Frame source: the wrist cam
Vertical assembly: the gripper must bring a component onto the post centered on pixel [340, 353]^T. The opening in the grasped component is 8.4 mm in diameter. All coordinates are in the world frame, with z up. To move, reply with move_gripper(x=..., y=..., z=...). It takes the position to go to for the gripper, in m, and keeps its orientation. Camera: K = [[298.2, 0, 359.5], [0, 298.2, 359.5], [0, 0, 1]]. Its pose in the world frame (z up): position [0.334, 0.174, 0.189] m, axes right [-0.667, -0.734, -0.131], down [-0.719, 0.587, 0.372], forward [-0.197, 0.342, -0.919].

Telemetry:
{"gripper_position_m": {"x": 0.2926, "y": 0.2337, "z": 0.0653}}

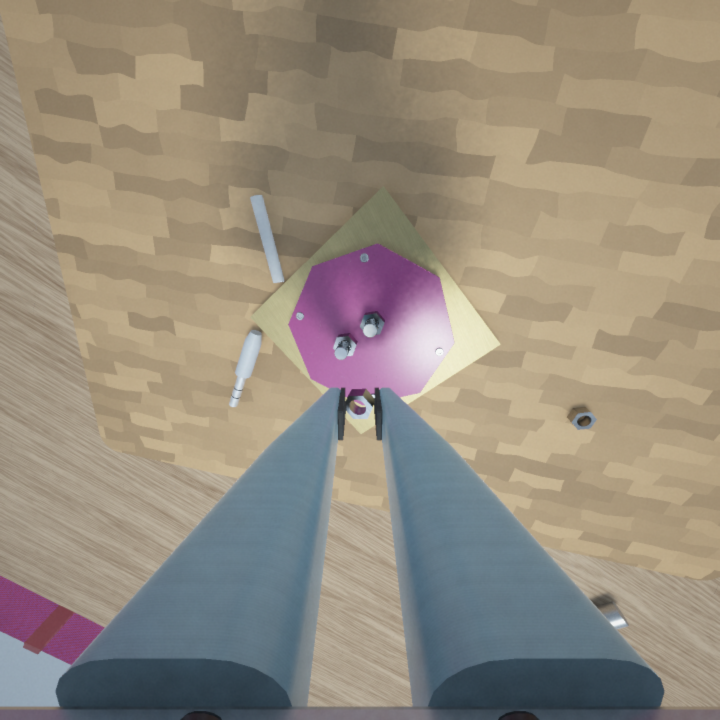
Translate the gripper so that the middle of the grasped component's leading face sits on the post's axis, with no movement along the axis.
move_gripper(x=0.3121, y=0.2375, z=0.0653)

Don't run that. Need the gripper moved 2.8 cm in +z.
move_gripper(x=0.2926, y=0.2337, z=0.0933)
